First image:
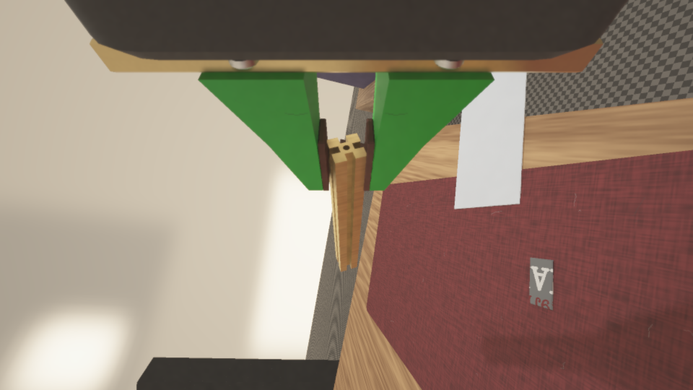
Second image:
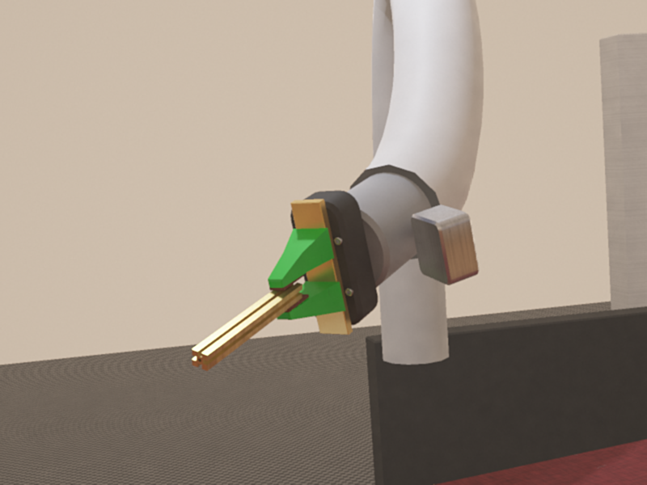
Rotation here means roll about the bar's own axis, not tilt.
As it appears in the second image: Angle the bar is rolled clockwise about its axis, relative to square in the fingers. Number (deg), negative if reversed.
17.4
